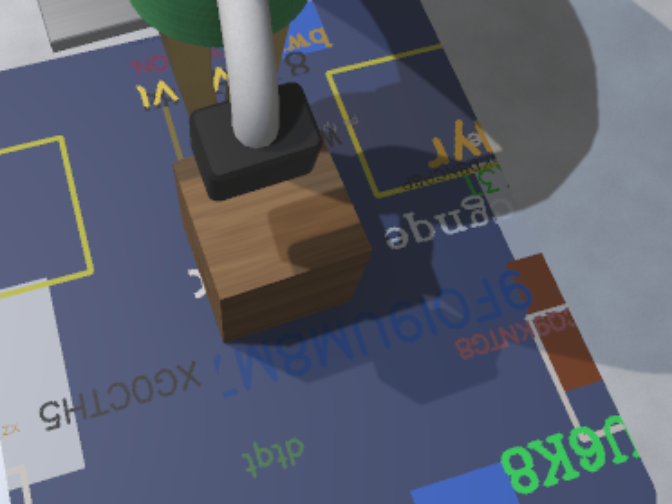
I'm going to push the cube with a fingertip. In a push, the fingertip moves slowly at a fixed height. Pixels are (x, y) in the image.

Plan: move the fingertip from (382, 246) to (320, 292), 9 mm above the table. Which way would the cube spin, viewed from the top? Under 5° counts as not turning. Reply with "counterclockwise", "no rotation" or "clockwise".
clockwise
